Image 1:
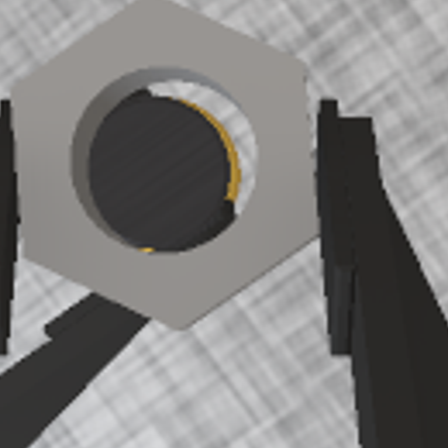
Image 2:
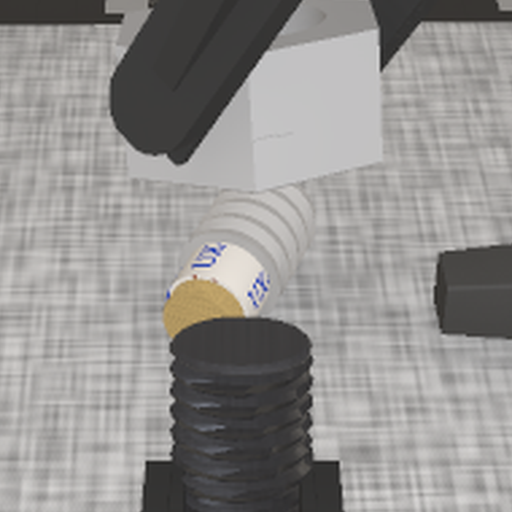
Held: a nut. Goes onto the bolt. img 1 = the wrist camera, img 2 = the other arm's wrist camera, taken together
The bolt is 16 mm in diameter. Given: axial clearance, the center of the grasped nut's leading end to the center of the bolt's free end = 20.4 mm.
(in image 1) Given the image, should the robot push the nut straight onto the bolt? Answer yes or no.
No. Tilt the nut's back end 3° right and 2° down in the image, pivoting on its leading end. Shift the nut 2.6 mm left. Then guide it straight on.
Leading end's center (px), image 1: (174, 168)
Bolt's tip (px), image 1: (153, 172)
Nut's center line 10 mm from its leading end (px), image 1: (166, 162)
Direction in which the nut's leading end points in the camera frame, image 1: [0.09, 0.07, 0.99]
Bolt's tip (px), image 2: (241, 340)
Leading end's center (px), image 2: (254, 151)
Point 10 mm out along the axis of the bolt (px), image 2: (241, 252)
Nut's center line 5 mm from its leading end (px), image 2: (251, 104)
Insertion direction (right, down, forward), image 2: [0.00, 0.91, 0.42]
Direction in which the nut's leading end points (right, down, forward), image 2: [0.07, 0.90, 0.44]
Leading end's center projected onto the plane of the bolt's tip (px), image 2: (254, 332)
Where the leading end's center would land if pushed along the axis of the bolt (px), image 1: (178, 171)
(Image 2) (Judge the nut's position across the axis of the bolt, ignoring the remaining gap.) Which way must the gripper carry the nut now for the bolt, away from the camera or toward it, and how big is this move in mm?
Toward the camera, 2.2 mm.
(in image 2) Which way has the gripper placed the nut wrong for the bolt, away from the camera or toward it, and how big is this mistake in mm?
Away from the camera, 2.2 mm.
